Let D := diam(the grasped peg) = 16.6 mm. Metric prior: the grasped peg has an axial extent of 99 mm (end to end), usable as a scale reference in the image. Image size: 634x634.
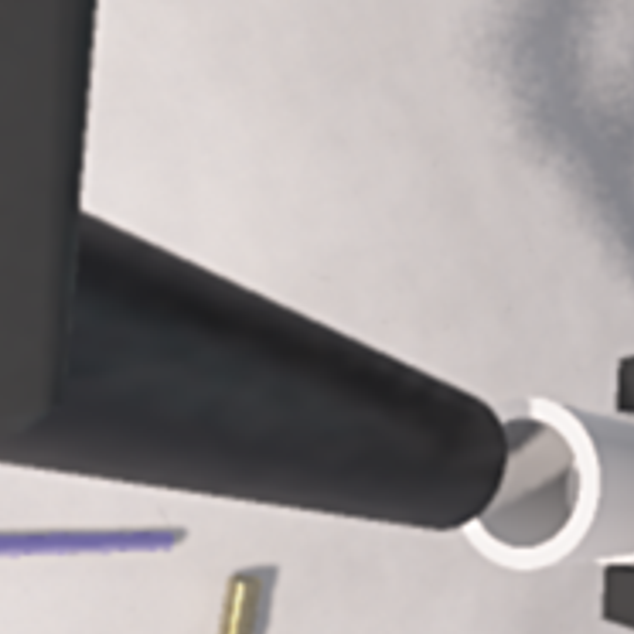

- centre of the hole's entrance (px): (522,483)
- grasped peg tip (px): (445,460)
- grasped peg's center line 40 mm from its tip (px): (108,356)
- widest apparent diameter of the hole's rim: 132 px
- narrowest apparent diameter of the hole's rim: 112 px
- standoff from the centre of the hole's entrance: 11 mm
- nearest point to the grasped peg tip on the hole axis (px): (468,479)
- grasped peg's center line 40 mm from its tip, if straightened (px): (82,423)
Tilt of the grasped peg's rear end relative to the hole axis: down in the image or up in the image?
up
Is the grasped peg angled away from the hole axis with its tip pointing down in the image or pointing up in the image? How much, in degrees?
down, 7°
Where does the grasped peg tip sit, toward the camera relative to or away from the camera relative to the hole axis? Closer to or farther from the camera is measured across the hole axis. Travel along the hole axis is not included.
away
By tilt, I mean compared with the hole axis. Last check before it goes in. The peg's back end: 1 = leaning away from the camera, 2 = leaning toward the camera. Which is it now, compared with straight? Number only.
2
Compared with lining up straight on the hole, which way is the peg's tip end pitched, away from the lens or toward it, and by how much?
Away from the lens, 3°
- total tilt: 7°
